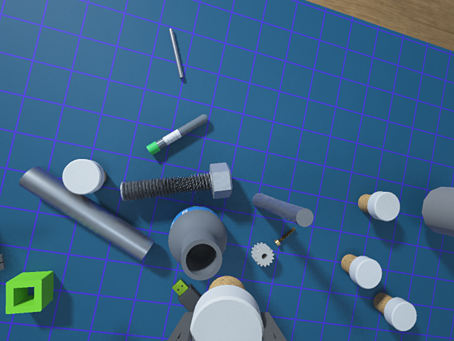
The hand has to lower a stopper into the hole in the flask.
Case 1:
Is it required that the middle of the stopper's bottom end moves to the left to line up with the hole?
Yes

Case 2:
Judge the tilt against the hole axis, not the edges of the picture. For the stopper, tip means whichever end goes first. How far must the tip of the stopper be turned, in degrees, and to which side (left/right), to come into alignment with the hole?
9 degrees, left

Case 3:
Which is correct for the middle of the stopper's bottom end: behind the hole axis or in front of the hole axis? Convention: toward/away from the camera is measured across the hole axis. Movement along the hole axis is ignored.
Behind

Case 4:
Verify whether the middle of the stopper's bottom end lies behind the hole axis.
Yes

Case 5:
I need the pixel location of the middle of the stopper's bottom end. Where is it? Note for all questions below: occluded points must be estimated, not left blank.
[227, 295]

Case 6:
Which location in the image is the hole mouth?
[201, 259]

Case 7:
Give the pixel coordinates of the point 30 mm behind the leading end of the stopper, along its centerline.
[227, 330]

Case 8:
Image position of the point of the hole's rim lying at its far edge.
[205, 274]

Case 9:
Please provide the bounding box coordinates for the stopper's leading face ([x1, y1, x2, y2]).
[208, 276, 245, 314]

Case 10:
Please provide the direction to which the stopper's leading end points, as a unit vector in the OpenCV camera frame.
[0.00, 0.00, 1.00]

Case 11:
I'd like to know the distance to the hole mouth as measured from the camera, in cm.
19.1 cm

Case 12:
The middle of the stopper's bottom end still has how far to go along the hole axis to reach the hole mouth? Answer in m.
0.0440 m

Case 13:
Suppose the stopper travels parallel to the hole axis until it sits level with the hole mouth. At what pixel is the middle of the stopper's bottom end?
[217, 265]

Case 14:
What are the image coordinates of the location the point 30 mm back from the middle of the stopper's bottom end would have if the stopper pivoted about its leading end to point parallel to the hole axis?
[238, 328]

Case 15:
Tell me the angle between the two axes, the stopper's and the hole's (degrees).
9°
